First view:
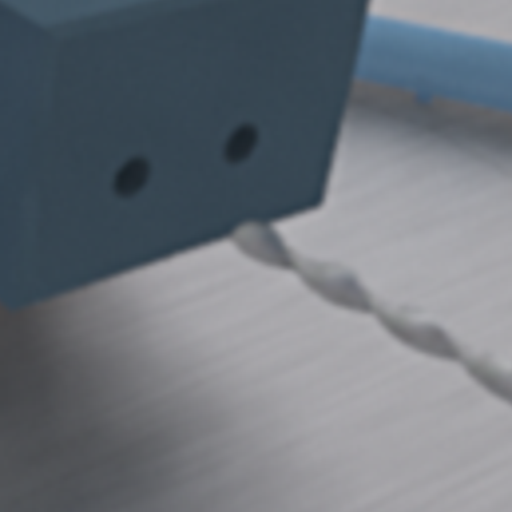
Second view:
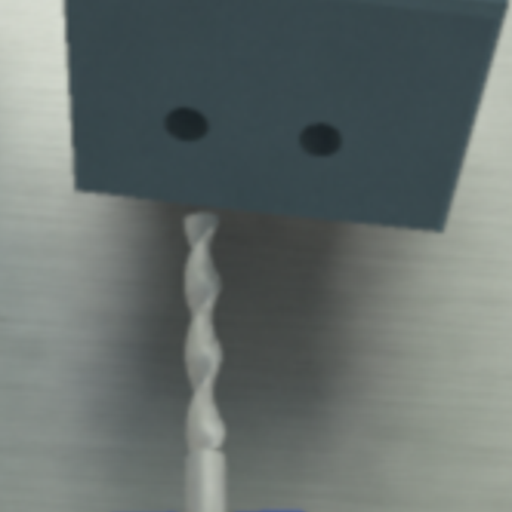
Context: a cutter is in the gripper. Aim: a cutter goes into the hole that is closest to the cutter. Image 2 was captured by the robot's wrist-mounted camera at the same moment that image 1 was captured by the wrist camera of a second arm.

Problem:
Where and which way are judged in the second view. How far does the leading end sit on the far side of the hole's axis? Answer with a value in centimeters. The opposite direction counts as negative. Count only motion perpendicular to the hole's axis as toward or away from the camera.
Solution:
0.01
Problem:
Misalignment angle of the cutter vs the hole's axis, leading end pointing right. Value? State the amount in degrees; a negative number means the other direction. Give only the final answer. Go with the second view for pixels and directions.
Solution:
-6.0
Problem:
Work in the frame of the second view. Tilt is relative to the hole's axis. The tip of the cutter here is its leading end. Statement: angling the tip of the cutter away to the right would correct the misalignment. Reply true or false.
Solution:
true
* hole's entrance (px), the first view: (132, 177)
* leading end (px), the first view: (242, 232)
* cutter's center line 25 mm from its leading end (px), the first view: (471, 358)
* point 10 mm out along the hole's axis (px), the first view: (200, 223)
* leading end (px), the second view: (201, 219)
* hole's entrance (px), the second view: (186, 124)
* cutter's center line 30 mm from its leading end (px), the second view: (206, 466)
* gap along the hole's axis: 1.28 cm
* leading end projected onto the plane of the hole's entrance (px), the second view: (212, 129)
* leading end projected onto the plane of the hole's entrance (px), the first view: (153, 172)
